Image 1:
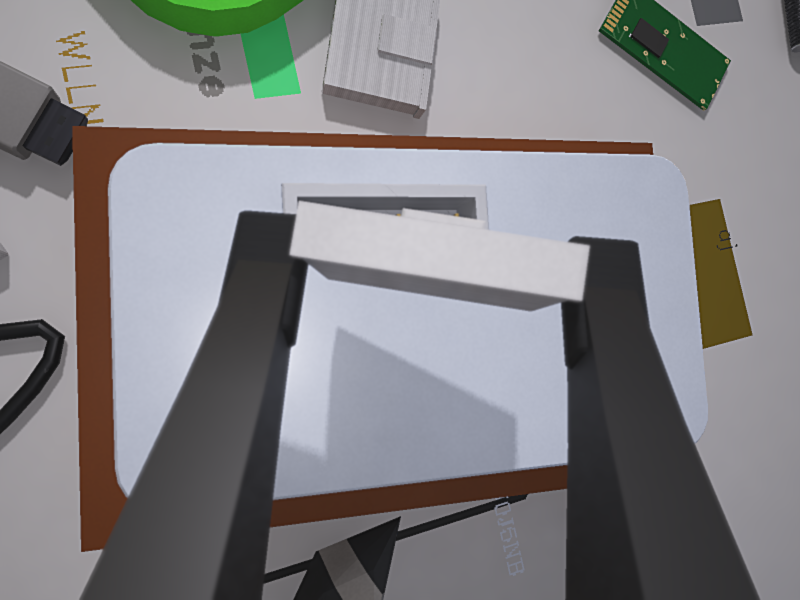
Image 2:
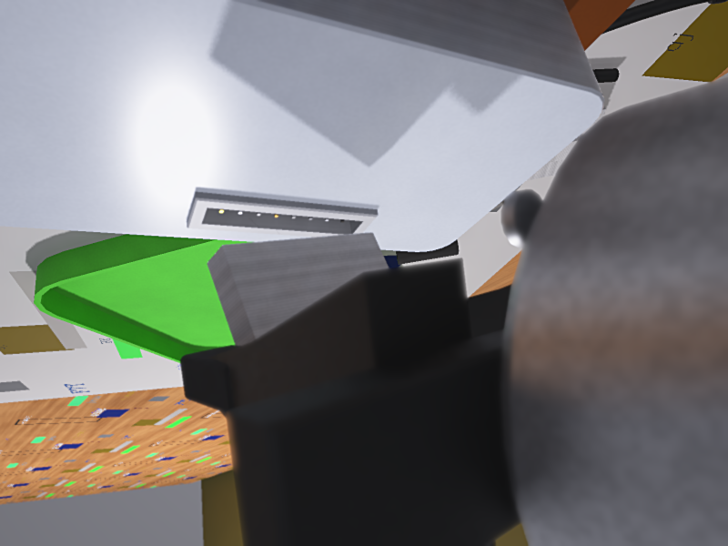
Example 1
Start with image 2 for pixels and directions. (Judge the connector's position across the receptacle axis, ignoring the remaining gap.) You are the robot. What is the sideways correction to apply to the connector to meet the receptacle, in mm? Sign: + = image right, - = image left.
-2 mm
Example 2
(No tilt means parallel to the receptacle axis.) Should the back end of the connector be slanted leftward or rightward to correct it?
It should be slanted leftward.
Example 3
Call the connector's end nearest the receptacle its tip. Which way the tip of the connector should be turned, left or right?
It should be turned to the right.
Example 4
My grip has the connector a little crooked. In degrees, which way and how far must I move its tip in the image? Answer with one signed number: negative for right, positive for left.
-14.0°
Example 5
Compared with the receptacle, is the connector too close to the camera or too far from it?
Too close
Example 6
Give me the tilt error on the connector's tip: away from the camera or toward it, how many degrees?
Toward the camera, 6.2°
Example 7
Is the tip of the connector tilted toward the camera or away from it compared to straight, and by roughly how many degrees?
Toward the camera, 6.2°
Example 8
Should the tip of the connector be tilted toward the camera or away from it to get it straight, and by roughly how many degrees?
Away from the camera, 6.2°
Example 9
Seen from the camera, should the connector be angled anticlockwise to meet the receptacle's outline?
Yes
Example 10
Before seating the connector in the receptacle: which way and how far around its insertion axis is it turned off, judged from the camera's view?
clockwise 12.5°
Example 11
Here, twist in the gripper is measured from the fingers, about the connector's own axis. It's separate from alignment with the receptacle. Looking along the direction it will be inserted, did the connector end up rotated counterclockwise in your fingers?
No
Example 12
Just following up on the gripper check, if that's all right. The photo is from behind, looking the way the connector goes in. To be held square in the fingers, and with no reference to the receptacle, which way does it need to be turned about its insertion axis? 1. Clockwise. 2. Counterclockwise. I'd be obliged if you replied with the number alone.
2
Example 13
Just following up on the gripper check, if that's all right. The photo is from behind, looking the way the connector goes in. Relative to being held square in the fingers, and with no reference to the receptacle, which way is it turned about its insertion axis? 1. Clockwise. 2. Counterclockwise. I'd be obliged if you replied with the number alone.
1
